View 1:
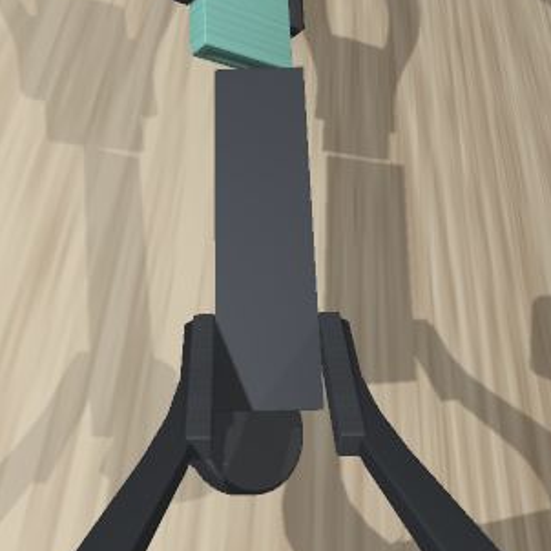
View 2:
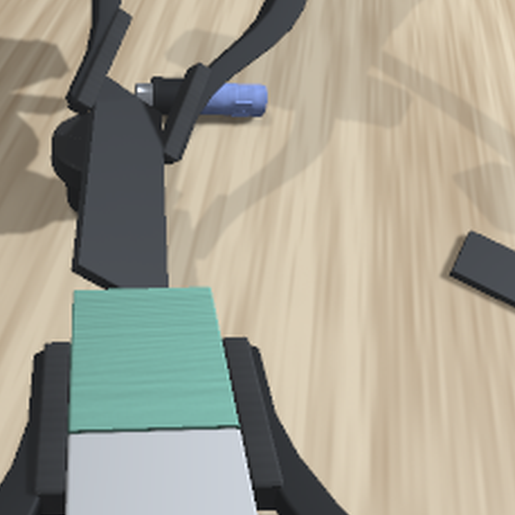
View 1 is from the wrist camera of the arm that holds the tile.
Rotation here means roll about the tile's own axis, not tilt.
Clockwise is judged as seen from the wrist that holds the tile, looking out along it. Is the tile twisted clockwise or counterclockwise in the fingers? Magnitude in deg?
counterclockwise, 2 degrees
